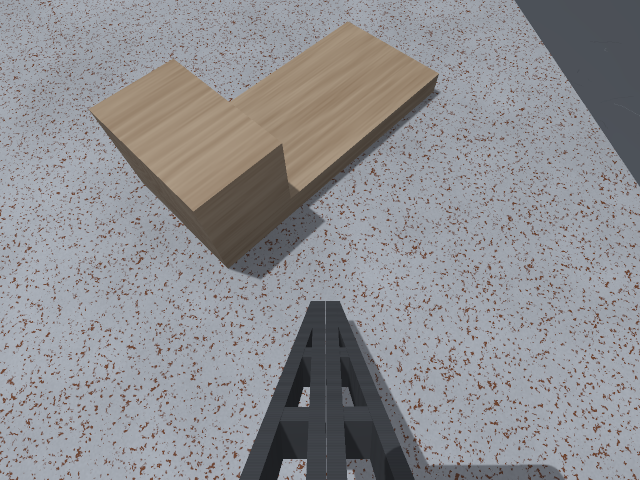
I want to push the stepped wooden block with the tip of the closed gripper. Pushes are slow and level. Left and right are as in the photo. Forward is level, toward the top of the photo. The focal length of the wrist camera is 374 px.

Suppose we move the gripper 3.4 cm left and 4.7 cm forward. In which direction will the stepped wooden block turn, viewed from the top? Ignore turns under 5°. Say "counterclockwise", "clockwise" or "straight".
clockwise

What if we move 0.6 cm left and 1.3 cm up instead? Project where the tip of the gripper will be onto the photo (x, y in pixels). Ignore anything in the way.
[305, 299]
